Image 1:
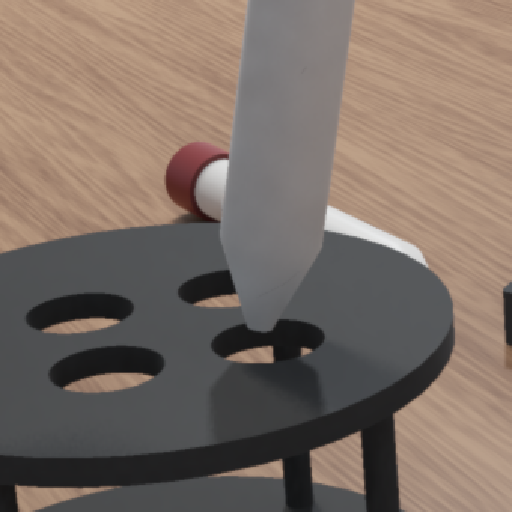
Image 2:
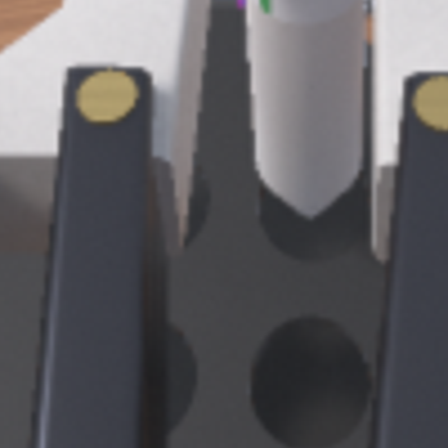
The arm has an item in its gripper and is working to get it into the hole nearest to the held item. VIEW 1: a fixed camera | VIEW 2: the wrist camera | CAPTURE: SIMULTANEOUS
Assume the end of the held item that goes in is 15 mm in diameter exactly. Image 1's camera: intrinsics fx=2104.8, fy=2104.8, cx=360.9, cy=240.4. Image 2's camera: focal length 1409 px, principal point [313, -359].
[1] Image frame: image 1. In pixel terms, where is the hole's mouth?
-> [268, 340]
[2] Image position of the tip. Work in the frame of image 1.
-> [259, 327]
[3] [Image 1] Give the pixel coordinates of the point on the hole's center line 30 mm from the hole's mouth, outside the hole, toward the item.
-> [251, 146]
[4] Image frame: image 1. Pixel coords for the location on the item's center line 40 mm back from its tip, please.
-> [293, 63]
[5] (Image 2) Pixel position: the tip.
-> [310, 204]
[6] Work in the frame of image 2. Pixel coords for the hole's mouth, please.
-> [314, 203]
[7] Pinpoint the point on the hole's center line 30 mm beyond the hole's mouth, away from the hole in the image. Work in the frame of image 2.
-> [305, 127]
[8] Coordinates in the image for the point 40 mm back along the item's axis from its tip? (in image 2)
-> [306, 40]
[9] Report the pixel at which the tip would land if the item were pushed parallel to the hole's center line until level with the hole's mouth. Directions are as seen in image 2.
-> [310, 209]
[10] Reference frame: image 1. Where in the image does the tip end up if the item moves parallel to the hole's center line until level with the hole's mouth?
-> [260, 340]
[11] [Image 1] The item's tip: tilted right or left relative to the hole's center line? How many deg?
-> Left, 12°
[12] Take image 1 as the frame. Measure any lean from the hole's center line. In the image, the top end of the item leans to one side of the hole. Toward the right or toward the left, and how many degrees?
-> Toward the right, 12°
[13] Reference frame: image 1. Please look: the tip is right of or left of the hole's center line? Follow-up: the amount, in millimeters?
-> Left, 1 mm
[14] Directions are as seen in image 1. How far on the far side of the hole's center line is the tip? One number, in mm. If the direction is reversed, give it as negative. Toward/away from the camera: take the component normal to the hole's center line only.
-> 0
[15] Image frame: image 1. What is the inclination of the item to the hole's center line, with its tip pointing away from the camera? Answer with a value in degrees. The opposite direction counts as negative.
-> -1
